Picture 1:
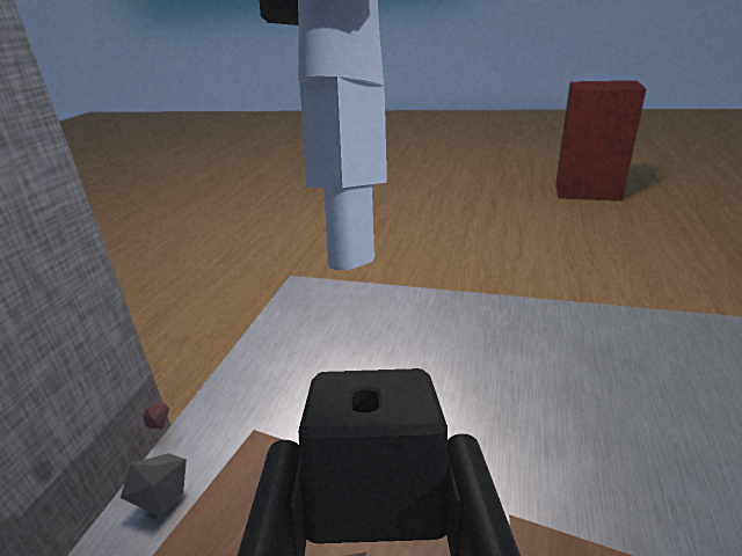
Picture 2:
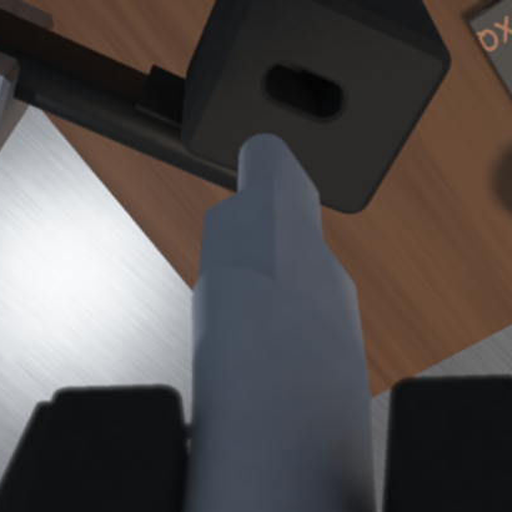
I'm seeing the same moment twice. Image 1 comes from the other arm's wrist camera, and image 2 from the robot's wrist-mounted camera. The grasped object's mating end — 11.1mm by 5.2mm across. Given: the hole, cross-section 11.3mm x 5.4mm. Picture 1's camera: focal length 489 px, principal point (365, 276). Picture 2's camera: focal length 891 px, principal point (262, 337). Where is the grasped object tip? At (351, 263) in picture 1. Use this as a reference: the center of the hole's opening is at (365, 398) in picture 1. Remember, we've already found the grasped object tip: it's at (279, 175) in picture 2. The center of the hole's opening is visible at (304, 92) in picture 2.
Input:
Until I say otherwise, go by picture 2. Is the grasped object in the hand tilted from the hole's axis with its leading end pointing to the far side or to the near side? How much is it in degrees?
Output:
1 deg to the far side
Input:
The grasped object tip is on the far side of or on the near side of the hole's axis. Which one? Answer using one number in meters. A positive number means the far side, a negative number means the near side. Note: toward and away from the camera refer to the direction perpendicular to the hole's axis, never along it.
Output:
-0.005
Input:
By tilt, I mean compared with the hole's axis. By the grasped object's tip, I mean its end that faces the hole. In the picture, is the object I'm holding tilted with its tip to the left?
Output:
No
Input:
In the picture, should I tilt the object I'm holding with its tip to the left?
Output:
Yes
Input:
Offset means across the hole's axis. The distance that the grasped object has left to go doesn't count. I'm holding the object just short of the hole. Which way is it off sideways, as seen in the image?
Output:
Left.
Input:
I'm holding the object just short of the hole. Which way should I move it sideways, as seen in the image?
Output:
Right.
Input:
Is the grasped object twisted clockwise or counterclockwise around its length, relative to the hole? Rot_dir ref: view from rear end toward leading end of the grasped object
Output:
Clockwise
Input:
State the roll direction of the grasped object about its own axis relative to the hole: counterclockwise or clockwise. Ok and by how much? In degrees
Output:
32 deg clockwise
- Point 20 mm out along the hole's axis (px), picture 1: (361, 305)
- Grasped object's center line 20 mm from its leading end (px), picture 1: (347, 151)
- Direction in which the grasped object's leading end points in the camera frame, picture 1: [0.04, 0.97, 0.23]
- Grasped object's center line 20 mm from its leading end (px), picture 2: (283, 283)
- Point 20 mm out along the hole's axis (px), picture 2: (317, 164)
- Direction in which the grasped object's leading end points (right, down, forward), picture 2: [0.00, -0.62, 0.79]
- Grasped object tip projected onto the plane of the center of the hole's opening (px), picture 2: (268, 65)
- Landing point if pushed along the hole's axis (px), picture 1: (358, 412)
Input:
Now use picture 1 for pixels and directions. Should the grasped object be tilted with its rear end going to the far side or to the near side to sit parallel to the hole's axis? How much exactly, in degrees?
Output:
2 deg to the far side
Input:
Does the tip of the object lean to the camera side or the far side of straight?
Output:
It leans to the far side, by 2°.
